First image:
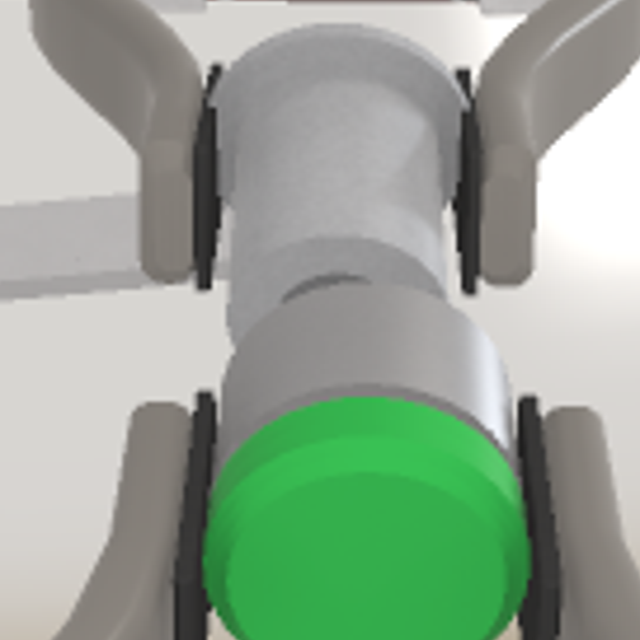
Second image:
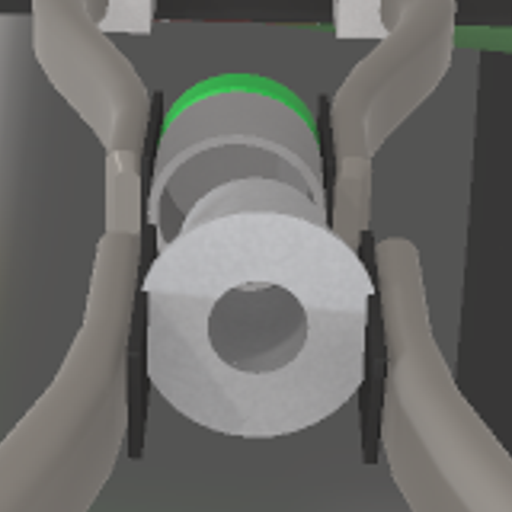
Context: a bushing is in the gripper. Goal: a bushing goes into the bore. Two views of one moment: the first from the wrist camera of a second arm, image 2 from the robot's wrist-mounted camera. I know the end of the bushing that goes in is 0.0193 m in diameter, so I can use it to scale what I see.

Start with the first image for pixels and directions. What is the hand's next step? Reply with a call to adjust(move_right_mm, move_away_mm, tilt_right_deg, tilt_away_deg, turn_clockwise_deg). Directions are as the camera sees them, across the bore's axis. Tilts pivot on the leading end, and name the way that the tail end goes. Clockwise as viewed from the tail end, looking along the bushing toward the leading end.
adjust(2.4, 1.1, 1, 11, 0)
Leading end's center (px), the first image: (338, 320)
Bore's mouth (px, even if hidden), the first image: (365, 406)
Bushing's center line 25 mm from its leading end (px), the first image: (337, 149)
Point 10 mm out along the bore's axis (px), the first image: (365, 343)
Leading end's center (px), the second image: (254, 251)
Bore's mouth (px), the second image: (236, 215)
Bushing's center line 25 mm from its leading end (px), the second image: (257, 320)
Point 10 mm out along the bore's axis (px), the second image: (235, 251)
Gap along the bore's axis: 12.1 mm
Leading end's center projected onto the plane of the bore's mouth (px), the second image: (254, 209)
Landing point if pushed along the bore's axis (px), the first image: (336, 395)
